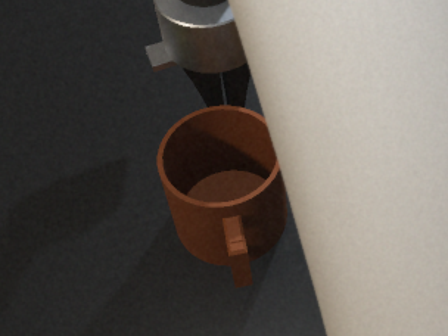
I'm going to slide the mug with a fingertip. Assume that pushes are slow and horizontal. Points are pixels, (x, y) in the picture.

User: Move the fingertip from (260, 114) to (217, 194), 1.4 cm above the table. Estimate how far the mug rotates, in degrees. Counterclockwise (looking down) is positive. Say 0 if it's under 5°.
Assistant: 29
